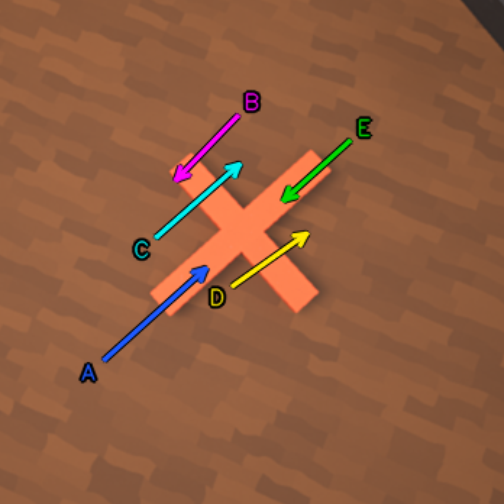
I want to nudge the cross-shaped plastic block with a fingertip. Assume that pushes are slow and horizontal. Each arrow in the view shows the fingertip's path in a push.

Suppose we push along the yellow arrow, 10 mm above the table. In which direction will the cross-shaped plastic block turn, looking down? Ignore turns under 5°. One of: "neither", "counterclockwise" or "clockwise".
counterclockwise
